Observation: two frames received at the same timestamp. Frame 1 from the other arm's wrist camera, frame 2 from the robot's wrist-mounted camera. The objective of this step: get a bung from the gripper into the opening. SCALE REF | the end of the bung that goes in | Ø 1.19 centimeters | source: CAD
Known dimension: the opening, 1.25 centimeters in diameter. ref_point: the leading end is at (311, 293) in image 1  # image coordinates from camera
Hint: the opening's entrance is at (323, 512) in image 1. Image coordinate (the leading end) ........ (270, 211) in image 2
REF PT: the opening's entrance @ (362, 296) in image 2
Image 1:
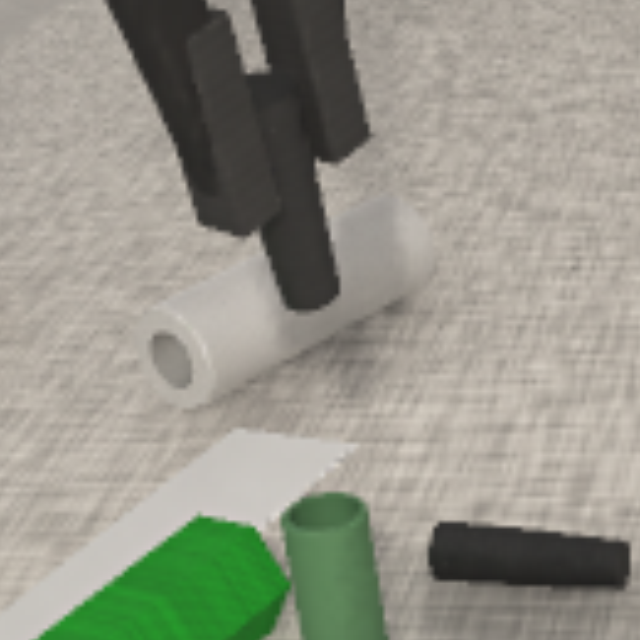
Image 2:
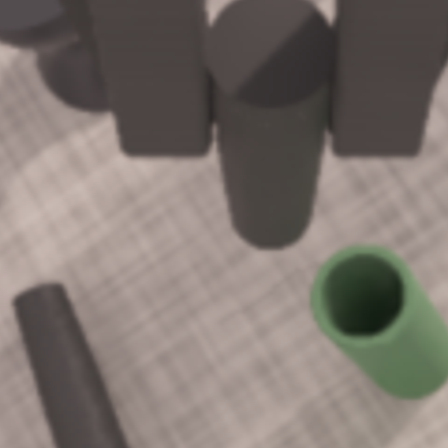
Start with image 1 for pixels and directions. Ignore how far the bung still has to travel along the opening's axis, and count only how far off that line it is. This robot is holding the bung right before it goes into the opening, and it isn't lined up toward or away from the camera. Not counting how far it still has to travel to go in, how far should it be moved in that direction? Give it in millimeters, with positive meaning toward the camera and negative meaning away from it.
+1 mm

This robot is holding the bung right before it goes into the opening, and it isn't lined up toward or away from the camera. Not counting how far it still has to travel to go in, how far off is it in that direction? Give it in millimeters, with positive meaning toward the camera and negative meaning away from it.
-1 mm

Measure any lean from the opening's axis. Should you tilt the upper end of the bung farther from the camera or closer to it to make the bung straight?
farther

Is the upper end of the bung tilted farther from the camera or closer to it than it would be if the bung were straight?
closer

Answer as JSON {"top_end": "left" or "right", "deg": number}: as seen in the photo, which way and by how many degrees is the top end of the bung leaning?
{"top_end": "left", "deg": 6}

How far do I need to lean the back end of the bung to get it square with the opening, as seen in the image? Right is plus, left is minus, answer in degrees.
6°

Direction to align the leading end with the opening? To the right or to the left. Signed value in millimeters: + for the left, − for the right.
4

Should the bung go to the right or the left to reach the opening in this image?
The left
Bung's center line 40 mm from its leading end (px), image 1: (256, 93)
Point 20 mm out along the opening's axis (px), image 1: (307, 410)
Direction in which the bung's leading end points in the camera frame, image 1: [0.13, 0.68, 0.72]
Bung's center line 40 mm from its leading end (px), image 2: (270, 50)
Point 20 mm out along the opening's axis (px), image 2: (335, 262)
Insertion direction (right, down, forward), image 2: [0.24, 0.15, 0.96]
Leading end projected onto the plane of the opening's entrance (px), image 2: (336, 287)
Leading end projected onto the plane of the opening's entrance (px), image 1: (344, 505)
